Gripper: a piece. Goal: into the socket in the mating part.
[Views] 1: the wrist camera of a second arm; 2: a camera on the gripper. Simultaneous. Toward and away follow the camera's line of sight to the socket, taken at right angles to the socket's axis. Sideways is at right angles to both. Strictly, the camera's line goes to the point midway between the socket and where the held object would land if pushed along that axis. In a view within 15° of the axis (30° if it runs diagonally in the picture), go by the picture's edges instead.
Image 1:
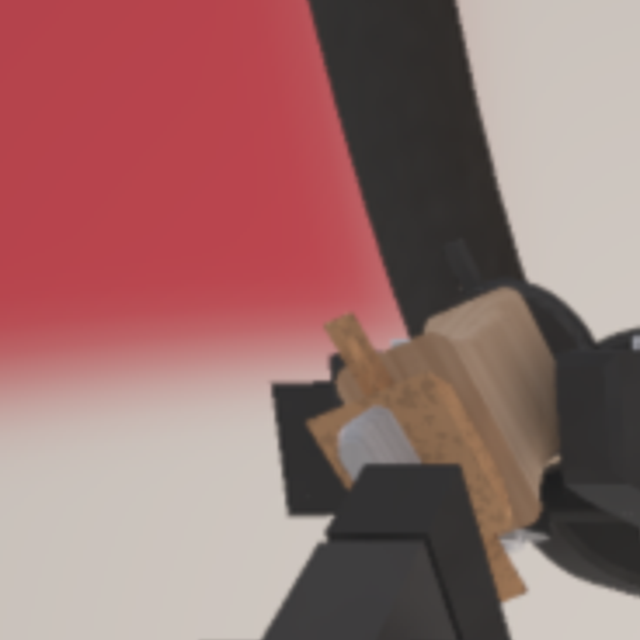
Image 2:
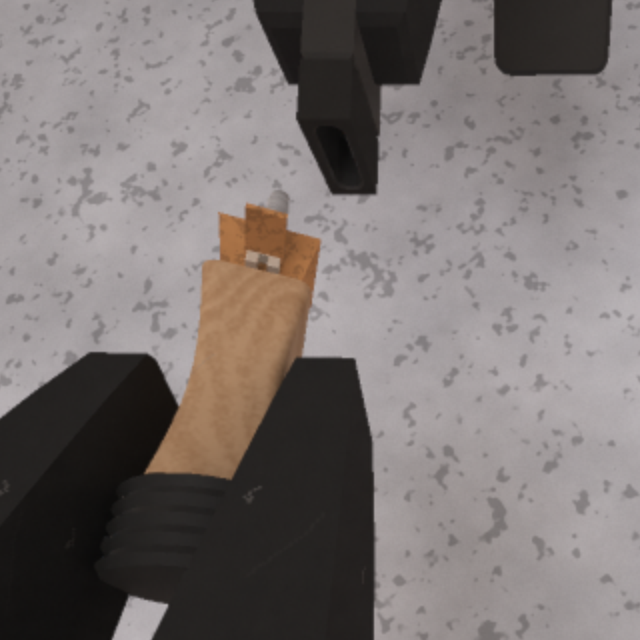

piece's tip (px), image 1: [382, 502]
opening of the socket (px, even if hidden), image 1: [444, 561]
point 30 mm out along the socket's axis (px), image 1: [520, 390]
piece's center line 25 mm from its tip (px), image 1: [460, 431]
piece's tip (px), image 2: [279, 218]
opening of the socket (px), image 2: [340, 160]
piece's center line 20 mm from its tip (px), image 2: [254, 328]
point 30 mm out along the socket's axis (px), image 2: [330, 346]
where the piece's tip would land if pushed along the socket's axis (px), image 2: [283, 157]
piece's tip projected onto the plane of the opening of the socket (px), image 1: [346, 568]
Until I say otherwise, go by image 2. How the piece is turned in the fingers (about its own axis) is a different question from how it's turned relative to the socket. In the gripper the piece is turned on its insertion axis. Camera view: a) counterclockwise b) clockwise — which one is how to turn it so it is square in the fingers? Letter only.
a
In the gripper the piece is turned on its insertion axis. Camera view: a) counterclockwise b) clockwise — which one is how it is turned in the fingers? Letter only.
b
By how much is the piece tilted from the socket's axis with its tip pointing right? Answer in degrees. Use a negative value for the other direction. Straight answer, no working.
5.8
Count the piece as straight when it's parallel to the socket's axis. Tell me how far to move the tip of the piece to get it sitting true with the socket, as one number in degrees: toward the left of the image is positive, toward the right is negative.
5.8°
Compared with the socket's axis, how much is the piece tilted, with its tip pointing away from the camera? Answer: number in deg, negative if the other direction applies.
13.3
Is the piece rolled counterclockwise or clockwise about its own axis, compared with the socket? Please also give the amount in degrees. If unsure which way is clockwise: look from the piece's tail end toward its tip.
20.3° clockwise
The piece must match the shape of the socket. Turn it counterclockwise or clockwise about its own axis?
counterclockwise
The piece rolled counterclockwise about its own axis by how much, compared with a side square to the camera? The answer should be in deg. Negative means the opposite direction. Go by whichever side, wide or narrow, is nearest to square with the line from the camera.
5.7
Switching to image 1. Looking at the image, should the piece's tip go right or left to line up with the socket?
right
